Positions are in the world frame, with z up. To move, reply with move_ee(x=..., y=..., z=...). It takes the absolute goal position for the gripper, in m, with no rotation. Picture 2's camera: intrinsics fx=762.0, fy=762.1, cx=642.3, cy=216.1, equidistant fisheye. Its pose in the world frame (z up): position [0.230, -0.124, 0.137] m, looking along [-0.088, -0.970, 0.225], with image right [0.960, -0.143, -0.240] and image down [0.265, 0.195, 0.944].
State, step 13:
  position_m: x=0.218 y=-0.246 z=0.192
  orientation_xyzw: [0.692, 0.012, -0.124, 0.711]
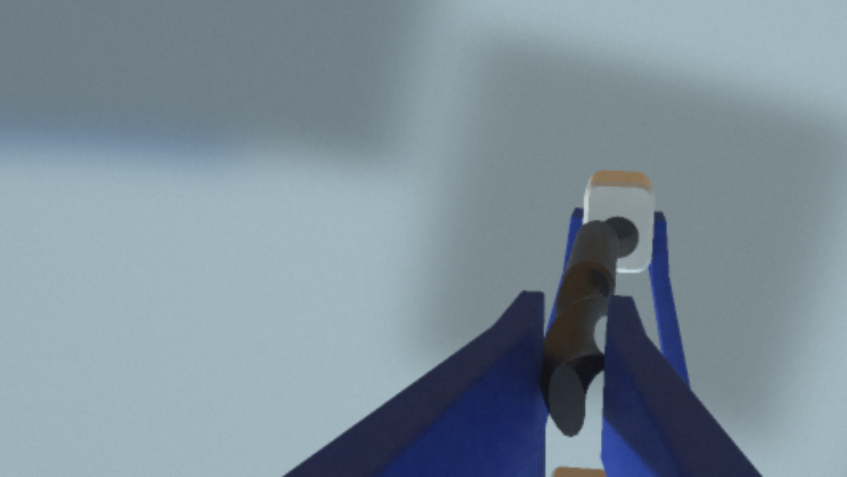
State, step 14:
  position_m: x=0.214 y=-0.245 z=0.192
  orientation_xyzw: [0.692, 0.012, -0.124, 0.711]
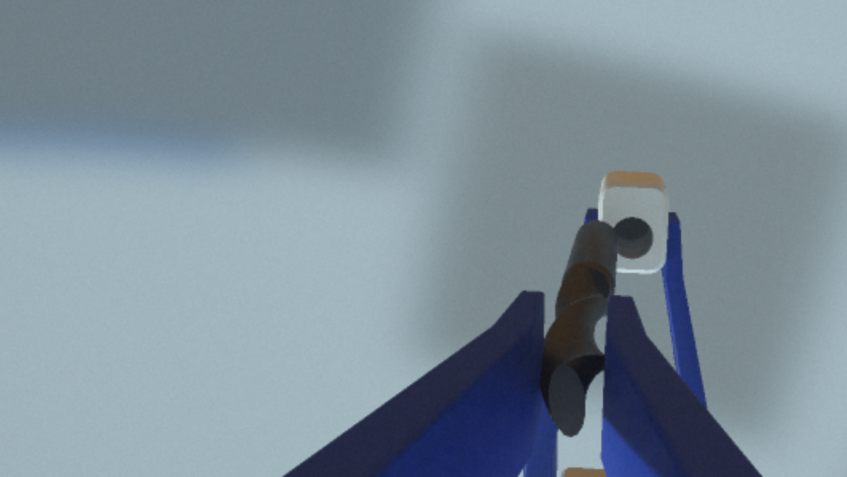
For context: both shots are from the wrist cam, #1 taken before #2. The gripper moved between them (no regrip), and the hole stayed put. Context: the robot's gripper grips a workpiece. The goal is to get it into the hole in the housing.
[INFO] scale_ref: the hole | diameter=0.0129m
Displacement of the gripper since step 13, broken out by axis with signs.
x=-0.004 y=0.001 z=0.000
